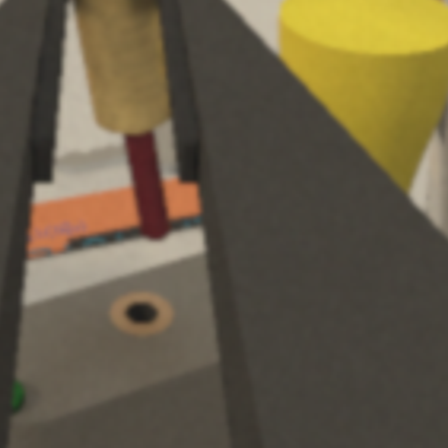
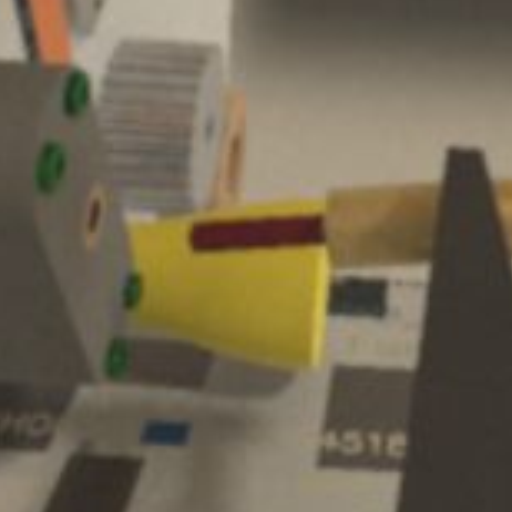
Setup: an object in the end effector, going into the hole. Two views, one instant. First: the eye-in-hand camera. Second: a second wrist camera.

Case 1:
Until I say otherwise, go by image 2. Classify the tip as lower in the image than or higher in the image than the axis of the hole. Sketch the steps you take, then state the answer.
Tip at (191,237), hole at (94,216)
Gap along the axis ≈ 12.4 mm
Pushed straight in, it lands at (93,231)
Its miss has a component of 15.4 px down in the image
Scale that way ≈ 8.24 px/mm
Offset = 15.4 / 8.24 = 1.9 mm
So: lower

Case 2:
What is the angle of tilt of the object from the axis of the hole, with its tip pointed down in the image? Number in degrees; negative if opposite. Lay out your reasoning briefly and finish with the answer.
Tip at (191,237)
30 mm back along its center line: (425,223)
If it were straight, that would be at (425,252)
The difference has a component of 28.9 px up in the image
At about 8.16 px/mm, that's 28.9 / 8.16 = 3.5 mm
Its tail end leans asin(3.5 / 30) = 7° that way, so its tip points down in the image
So: 7

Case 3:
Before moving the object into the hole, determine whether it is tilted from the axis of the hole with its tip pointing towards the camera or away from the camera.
away
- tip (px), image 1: (156,235)
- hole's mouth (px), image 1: (141,313)
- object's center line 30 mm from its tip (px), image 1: (118,23)
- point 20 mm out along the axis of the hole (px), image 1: (140,181)
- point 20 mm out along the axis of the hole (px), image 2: (251,226)
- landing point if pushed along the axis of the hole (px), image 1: (156,315)
